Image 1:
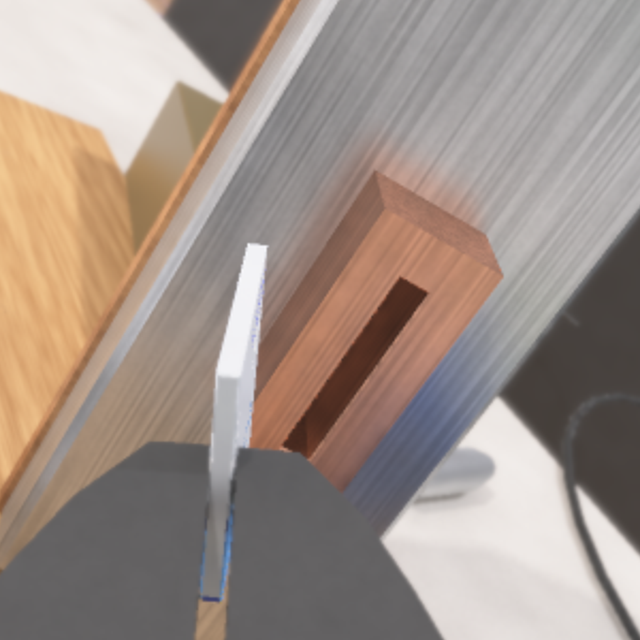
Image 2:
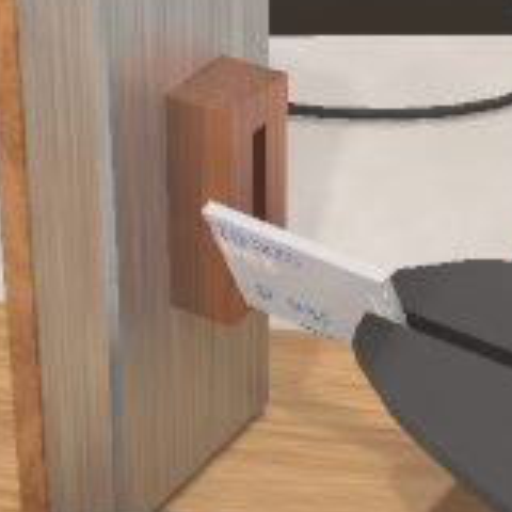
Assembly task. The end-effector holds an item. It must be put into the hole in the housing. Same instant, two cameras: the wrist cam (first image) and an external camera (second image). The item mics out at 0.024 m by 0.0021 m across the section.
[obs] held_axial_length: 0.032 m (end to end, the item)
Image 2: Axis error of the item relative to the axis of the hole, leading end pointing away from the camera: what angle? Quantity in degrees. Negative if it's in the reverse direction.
4.9
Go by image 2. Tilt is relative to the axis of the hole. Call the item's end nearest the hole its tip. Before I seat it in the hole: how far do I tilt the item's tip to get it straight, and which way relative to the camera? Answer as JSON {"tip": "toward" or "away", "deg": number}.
{"tip": "toward", "deg": 4.9}
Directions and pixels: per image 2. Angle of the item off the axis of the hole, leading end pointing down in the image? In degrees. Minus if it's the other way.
-3.3
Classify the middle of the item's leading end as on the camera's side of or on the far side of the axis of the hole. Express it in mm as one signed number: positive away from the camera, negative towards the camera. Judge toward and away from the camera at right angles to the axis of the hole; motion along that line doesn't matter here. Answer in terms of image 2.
-9.5
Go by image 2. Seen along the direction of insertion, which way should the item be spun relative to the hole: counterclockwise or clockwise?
It should be spun clockwise.
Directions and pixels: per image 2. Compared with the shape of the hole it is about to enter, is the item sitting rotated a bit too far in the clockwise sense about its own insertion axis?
No
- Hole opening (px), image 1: (352, 373)
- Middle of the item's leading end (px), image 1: (249, 345)
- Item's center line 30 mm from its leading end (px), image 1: (221, 483)
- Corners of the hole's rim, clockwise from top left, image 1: (400, 278), (428, 294), (308, 460), (281, 447)
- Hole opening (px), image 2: (259, 201)
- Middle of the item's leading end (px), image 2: (227, 253)
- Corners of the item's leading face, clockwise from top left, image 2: (208, 200), (253, 293), (246, 303), (200, 210)
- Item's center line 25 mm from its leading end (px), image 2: (363, 309)
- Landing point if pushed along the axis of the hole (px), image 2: (214, 248)
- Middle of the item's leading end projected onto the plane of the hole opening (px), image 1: (249, 335)
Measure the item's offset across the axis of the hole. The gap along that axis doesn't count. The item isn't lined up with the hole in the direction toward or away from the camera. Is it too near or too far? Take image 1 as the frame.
Too near
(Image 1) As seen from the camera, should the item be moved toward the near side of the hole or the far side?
far
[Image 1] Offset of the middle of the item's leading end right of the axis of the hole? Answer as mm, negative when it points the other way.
-11.5
